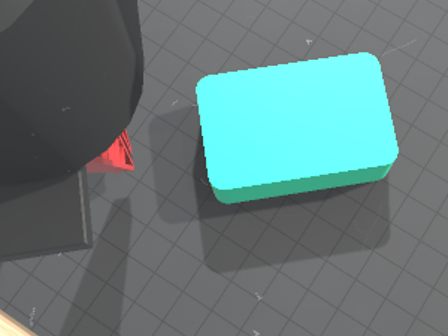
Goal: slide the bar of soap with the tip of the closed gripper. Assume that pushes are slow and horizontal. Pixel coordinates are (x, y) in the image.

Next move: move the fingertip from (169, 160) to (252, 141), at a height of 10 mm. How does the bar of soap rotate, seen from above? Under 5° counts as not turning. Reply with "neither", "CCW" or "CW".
neither
